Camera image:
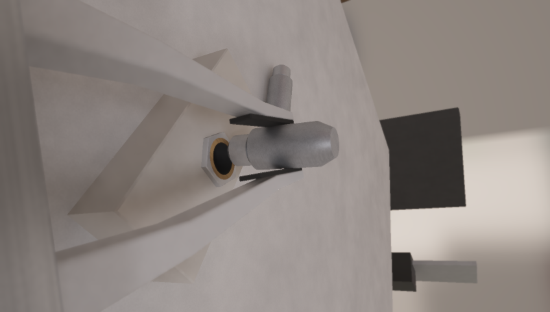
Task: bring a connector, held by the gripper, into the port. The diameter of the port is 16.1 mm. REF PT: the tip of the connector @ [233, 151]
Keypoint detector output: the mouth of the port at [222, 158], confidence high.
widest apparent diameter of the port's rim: 33 px
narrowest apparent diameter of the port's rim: 19 px
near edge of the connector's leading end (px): [227, 151]
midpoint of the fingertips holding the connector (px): [288, 146]
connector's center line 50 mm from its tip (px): [329, 142]
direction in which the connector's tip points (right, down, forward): [-0.89, 0.07, 0.44]
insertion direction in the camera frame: [-0.89, 0.12, 0.44]
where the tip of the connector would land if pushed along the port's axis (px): [228, 151]
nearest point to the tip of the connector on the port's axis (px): [228, 157]
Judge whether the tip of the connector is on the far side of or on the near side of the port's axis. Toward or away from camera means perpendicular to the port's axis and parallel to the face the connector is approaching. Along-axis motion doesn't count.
far side
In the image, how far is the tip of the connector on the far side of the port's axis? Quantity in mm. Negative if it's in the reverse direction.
5.4
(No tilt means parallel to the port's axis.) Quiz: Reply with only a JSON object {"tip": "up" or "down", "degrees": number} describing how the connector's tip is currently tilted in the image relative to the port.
{"tip": "up", "degrees": 3}
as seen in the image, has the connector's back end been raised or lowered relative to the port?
it's been lowered.
